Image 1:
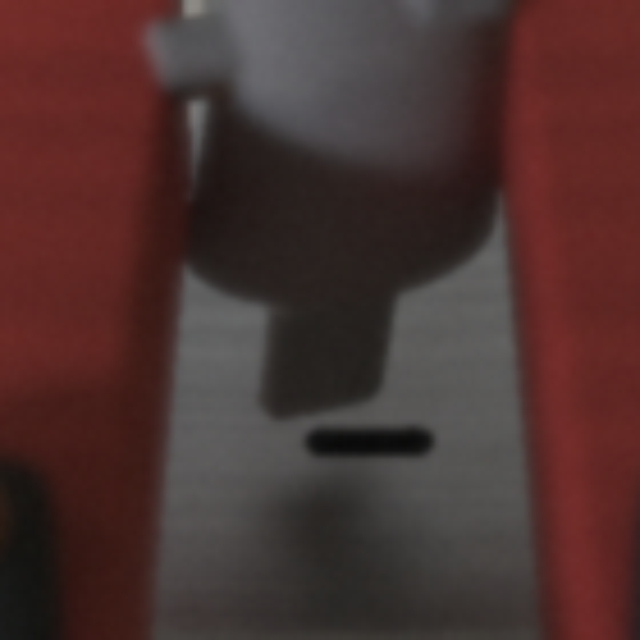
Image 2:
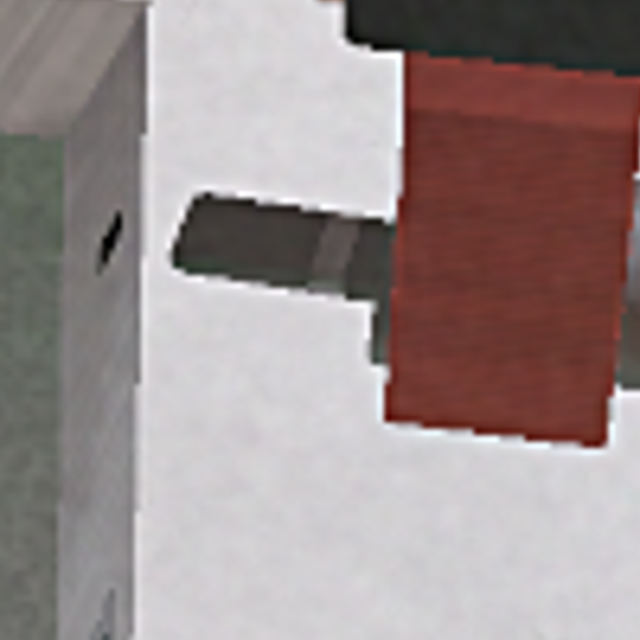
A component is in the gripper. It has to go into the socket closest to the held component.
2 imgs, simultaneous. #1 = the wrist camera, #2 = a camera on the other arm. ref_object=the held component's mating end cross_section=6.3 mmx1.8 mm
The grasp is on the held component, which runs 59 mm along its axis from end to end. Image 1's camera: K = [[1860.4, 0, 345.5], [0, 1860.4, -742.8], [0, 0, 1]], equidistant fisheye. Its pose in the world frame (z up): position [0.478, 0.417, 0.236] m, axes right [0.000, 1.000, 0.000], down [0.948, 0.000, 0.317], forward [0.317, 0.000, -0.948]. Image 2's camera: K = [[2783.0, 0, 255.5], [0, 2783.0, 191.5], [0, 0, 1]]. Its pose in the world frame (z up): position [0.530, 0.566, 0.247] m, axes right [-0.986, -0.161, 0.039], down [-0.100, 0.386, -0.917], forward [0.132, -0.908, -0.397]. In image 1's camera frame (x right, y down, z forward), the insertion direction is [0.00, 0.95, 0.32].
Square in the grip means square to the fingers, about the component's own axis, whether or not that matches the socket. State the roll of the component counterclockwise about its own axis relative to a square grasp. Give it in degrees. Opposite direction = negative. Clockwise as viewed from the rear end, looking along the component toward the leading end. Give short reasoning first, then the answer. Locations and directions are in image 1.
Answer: Across its leading end, its midline runs from (266, 411) to (372, 388)
Square in the fingers, that would run from (264, 397) to (376, 403)
So it's rolled about 20° counterclockwise
=> 20

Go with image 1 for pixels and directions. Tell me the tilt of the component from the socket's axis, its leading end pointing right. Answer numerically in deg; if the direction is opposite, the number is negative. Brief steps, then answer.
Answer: Leading end at (320, 400)
20 mm back along its center line: (356, 127)
If it were straight, that would be at (316, 131)
The difference has a component of 40.3 px right
At about 23.47 px/mm, that's 40.3 / 23.47 = 1.7 mm
Its rear end leans asin(1.7 / 20) = 5° that way, so its leading end points left
=> -5

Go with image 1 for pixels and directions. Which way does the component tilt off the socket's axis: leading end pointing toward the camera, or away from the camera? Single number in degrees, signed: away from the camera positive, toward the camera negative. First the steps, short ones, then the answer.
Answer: If it were straight, the component would be seen about 36° from end-on
It's seen about 37° from end-on
Its rear end leans 37 - 36 = 1° away from the camera, so its leading end points toward the camera
=> -1

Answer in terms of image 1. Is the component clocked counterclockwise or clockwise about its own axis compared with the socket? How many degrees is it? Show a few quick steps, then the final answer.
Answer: Across its leading end, its midline runs from (266, 411) to (372, 388)
Matched to the socket, that would run from (264, 397) to (376, 403)
So it's rolled about 20° counterclockwise
=> Counterclockwise, 20 degrees
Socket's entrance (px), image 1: (369, 442)
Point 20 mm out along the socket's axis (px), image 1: (373, 190)
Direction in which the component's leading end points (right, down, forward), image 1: [-0.09, 0.95, 0.30]
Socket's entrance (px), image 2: (110, 241)
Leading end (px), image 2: (182, 230)
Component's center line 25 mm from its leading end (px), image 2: (595, 294)
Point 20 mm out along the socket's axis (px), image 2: (444, 276)
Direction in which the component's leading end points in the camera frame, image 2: [-0.97, -0.15, 0.20]
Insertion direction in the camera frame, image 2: [-0.99, -0.10, 0.13]
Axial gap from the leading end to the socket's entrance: 4.0 mm
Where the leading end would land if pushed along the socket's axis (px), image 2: (118, 223)
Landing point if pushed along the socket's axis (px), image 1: (320, 443)
